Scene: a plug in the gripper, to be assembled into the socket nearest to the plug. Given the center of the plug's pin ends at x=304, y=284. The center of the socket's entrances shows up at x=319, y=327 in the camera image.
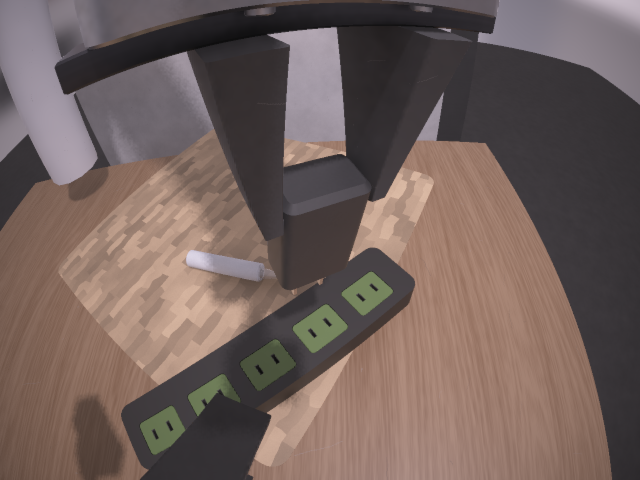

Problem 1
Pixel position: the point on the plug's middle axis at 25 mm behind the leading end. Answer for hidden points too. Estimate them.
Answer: x=309, y=253
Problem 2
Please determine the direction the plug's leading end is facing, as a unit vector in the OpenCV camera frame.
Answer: [-0.10, 0.60, 0.80]
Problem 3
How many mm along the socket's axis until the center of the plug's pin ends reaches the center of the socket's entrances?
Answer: 74.2 mm
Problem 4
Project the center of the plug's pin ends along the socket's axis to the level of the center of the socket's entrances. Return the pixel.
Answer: x=317, y=345
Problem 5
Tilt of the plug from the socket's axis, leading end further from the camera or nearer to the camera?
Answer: further
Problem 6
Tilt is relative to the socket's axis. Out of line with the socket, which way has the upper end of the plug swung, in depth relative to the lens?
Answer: Toward the lens
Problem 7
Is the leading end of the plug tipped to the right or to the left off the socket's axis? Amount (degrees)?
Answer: 9.1° left
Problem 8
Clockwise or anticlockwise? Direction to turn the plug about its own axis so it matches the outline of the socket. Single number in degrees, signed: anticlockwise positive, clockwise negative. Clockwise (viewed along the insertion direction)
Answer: 10.1
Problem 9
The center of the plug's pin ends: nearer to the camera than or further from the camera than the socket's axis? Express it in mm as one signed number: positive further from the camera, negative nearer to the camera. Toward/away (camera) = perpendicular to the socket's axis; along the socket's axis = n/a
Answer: -12.6
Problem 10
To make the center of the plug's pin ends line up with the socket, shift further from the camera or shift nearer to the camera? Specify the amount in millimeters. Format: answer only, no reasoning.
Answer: 12.6 mm further
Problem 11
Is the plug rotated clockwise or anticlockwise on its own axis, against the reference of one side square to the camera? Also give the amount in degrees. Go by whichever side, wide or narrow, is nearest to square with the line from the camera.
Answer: 32.5° anticlockwise
